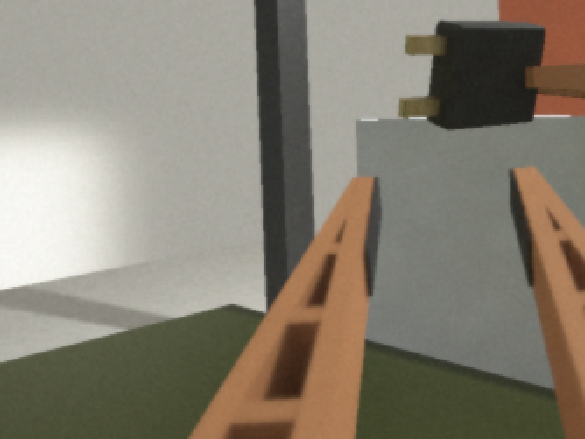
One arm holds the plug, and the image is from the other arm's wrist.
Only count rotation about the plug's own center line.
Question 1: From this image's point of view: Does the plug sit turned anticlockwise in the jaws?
No
